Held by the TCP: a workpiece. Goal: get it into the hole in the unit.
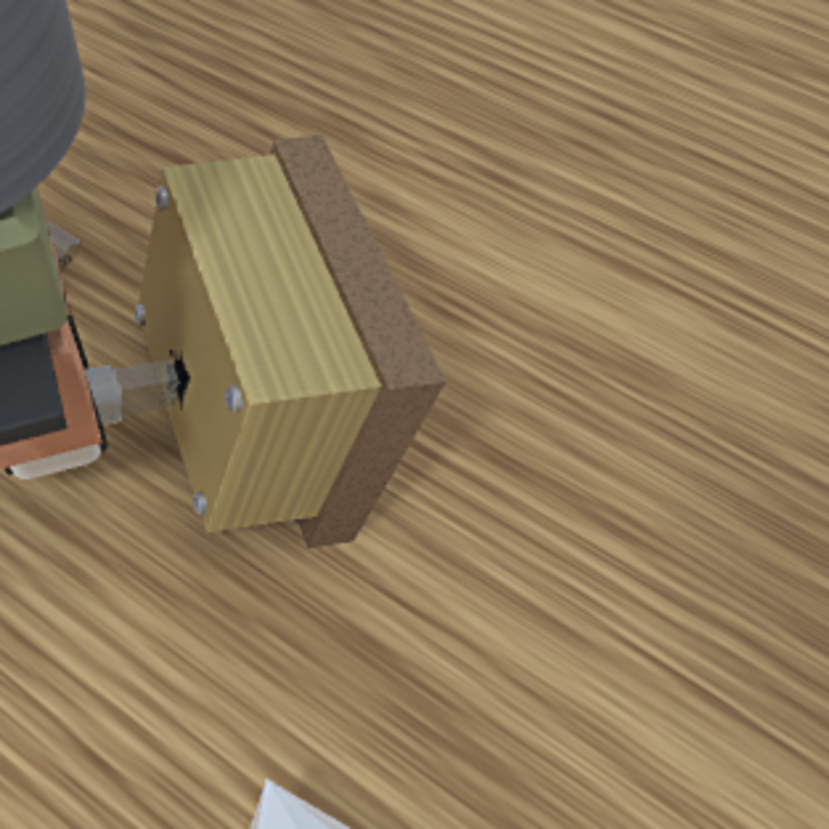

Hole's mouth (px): (181, 379)
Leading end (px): (173, 382)
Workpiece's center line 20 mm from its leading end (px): (97, 397)
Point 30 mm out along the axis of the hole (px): (66, 395)
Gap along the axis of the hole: 2.5 mm
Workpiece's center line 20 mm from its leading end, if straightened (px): (96, 392)
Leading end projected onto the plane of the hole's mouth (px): (182, 381)
